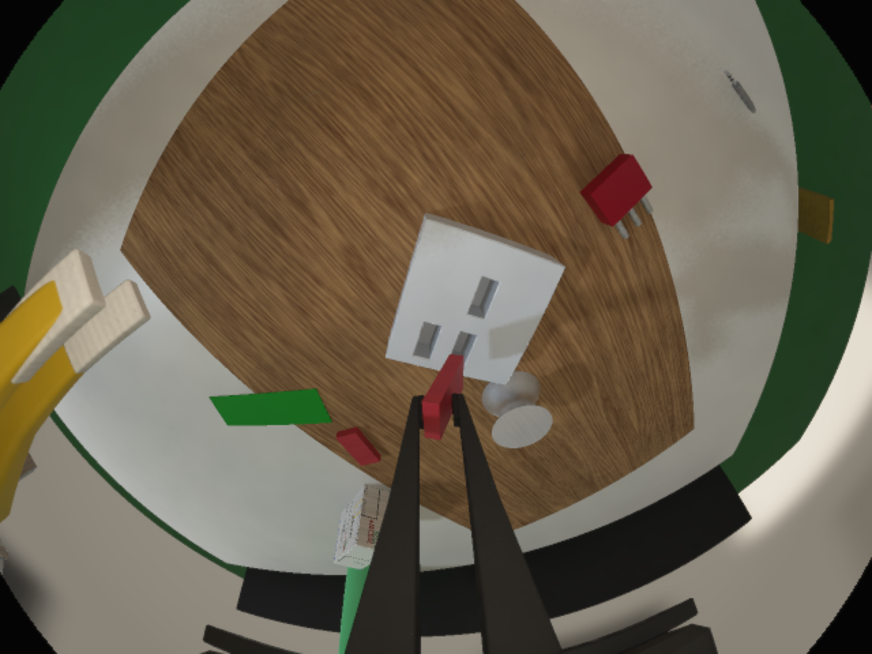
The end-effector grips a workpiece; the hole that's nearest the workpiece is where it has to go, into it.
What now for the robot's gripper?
Tilt the workpiece's tail end 19° to the right and 8° away from the viewer, pivoting on its tip. Roll it 20° clockwise, as seen from its tail end. Shift the workpiece 4.6 mm to the right. Then push it straight in.
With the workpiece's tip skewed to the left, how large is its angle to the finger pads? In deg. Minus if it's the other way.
-20
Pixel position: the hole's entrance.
(462, 350)
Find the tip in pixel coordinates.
(456, 371)
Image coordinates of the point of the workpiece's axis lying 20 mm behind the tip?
(445, 394)
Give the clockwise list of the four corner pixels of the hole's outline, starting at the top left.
(460, 332), (477, 336), (463, 367), (447, 363)
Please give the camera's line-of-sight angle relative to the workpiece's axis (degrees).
35
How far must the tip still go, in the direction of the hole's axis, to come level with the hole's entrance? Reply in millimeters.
18.1 mm
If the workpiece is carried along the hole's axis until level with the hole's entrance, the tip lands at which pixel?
(453, 351)
